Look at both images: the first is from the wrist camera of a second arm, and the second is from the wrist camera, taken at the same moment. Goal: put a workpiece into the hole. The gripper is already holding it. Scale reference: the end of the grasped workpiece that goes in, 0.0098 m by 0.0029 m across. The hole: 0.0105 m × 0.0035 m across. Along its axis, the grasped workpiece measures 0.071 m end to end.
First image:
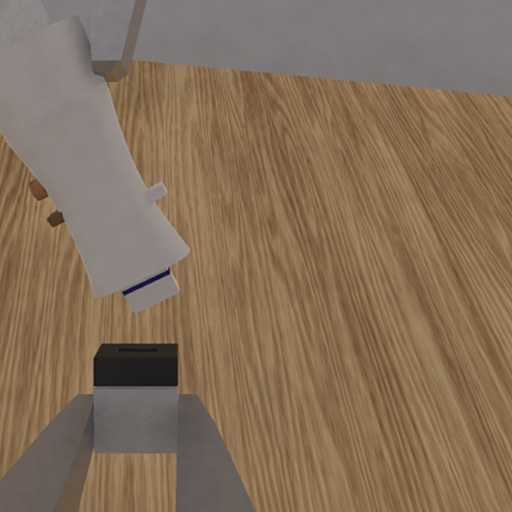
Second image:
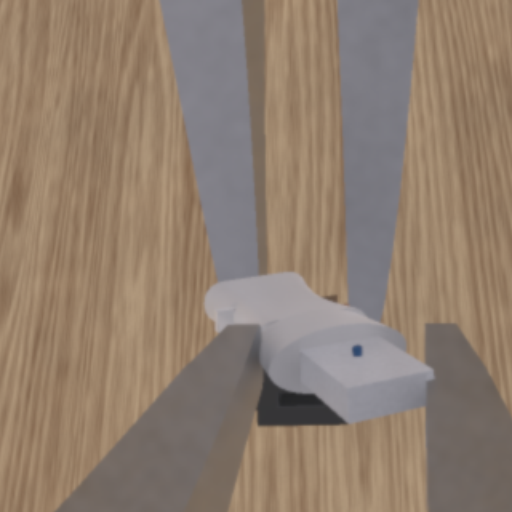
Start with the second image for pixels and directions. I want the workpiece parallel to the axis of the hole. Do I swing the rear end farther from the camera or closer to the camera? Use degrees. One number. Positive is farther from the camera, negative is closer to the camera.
19
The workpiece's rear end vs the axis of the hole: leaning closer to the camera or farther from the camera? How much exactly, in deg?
19° closer
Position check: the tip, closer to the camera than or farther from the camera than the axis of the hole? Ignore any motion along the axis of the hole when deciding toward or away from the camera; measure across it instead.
Closer
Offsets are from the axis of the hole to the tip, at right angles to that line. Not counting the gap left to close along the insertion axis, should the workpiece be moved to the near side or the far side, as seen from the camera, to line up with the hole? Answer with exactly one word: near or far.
far
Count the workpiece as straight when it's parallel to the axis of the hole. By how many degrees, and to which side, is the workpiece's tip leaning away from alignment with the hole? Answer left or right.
21 degrees, left
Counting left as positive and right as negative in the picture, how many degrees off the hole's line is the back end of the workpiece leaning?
-21°
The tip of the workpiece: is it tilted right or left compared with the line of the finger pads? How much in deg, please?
26° left
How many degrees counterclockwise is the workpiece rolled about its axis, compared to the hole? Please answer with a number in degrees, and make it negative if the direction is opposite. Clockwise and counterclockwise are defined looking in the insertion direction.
-1
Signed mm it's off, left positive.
18 mm
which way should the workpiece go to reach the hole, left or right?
right
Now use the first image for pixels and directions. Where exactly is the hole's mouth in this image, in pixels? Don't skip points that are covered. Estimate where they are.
[137, 349]
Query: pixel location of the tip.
[157, 300]
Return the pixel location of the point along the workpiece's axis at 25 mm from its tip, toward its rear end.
[95, 186]
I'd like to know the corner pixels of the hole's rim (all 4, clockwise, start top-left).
[118, 347], [158, 347], [157, 351], [116, 351]
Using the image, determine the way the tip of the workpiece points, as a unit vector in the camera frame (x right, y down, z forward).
[0.44, 0.86, 0.27]
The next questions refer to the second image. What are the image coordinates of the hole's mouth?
[301, 399]
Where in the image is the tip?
[247, 290]
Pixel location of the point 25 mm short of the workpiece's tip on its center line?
[285, 318]
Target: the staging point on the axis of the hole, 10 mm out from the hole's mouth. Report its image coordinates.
[295, 424]
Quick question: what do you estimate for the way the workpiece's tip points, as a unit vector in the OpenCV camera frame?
[-0.45, -0.02, 0.89]
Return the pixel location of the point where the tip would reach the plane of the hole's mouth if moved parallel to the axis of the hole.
[262, 251]
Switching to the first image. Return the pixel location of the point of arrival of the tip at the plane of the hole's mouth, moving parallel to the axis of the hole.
[157, 399]
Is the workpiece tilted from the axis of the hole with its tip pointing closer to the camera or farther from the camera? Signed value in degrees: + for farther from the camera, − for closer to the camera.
10
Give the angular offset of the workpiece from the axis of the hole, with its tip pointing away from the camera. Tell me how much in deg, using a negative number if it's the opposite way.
10
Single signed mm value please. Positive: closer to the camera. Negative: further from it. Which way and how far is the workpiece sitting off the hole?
37
